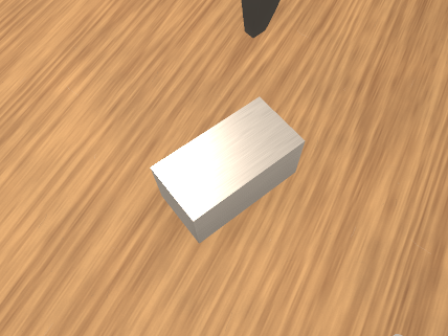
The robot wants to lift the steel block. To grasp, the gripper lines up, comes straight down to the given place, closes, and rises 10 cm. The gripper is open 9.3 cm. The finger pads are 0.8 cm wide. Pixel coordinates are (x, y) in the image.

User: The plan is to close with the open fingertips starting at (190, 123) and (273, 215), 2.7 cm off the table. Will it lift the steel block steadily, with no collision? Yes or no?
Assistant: Yes
